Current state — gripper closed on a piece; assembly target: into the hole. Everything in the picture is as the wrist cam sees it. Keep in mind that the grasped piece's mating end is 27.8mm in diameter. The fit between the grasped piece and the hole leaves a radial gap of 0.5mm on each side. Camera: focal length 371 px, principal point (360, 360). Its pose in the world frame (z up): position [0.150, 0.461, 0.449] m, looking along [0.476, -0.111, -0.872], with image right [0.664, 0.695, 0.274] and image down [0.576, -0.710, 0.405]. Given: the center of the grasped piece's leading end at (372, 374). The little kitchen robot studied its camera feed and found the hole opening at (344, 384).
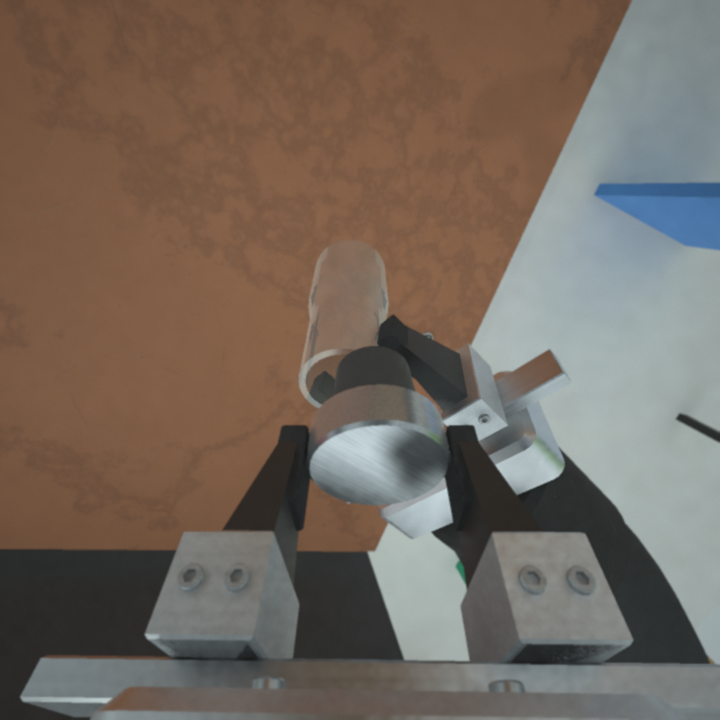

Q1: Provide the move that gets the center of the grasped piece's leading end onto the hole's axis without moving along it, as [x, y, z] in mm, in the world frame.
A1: [-0.3, -12.5, -5.0]

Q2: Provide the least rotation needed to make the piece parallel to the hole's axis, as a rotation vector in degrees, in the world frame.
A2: [1, -1, 0]

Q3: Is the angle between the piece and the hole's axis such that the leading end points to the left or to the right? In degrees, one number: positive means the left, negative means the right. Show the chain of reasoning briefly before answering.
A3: Leading end at (372, 374)
30 mm back along its center line: (377, 446)
If it were straight, that would be at (375, 445)
The difference has a component of 2.1 px to the right
At about 3.51 px/mm, that's 2.1 / 3.51 = 0.6 mm
Its tail end leans asin(0.6 / 30) = 1° that way, so its leading end points to the left
Final answer: 1

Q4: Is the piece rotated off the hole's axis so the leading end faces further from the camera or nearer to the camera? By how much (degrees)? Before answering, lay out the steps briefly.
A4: Leading end at (372, 374)
30 mm back along its center line: (377, 446)
If it were straight, that would be at (375, 445)
The difference has a component of 0.3 px further from the camera
At about 2.18 px/mm, that's 0.3 / 2.18 = 0.1 mm
Its tail end leans asin(0.1 / 30) = 0° that way
Final answer: 0°

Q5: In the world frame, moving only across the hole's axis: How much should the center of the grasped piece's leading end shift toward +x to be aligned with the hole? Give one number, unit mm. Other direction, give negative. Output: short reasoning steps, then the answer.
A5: Move to the right ≈ -10.2 mm, along [0.67, 0.69, 0.28]
Move further from the camera ≈ 8.9 mm, along [0.74, -0.63, -0.25]
x: -10.2 × 0.67 + 8.9 × 0.74 = -0.2 mm
Final answer: -0.2

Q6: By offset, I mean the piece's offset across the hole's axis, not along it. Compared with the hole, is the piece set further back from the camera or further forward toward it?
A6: Further forward

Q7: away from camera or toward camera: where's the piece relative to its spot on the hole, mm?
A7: toward camera, 8.9 mm

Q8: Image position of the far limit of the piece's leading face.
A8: (371, 400)

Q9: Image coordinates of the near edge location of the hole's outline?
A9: (343, 354)

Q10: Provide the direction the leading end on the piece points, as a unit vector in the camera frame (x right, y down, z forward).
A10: [-0.01, -0.64, 0.76]

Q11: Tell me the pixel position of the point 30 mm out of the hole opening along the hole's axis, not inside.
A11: (340, 451)

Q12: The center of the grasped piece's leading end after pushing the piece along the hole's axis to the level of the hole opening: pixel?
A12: (372, 366)

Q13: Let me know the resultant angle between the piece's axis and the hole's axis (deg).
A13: 1°
